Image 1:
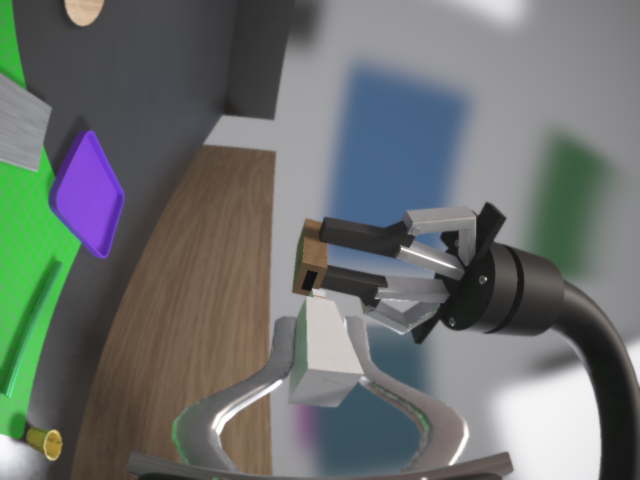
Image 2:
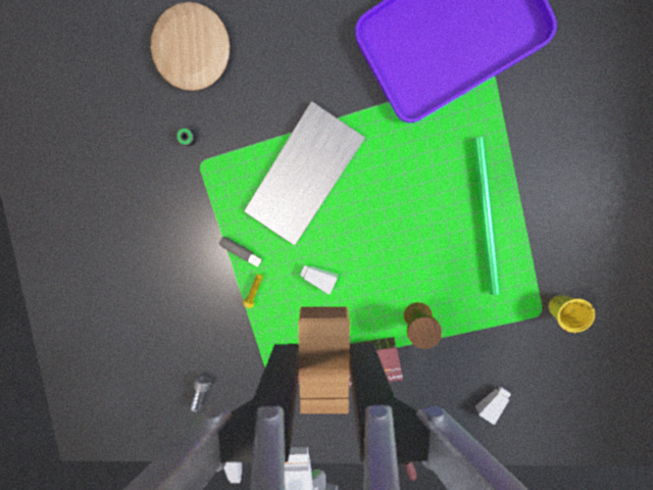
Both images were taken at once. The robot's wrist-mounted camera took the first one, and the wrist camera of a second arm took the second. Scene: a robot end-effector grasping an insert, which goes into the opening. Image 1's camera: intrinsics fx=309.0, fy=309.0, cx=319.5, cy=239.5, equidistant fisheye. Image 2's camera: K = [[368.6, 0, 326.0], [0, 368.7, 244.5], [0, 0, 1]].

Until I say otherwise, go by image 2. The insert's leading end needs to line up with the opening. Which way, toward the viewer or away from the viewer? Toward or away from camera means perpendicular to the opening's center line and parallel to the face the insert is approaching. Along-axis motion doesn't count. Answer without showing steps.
Toward
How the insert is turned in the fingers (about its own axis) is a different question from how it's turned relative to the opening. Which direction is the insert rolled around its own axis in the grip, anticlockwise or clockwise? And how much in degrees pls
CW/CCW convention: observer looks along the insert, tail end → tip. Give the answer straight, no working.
20 degrees clockwise
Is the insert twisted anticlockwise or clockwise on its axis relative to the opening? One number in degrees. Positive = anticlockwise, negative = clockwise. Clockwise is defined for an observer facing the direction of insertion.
-3
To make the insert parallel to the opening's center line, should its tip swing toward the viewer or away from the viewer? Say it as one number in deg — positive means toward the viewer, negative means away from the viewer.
+5
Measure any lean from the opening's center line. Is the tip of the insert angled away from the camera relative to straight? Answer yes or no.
yes
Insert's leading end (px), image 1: (313, 300)
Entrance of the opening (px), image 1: (309, 281)
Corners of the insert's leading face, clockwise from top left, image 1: (312, 288), (323, 290), (313, 311), (302, 309)
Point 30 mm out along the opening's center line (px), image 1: (307, 331)
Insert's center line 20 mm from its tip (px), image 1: (318, 343)
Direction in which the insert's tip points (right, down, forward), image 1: [-0.10, -0.53, 0.84]
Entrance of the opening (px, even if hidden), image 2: (324, 402)
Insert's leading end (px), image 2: (294, 451)
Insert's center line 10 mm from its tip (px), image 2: (294, 470)
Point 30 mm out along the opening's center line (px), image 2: (324, 460)
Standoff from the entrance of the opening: 26.3 mm
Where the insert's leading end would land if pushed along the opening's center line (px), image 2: (292, 400)
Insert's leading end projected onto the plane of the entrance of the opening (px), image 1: (314, 258)
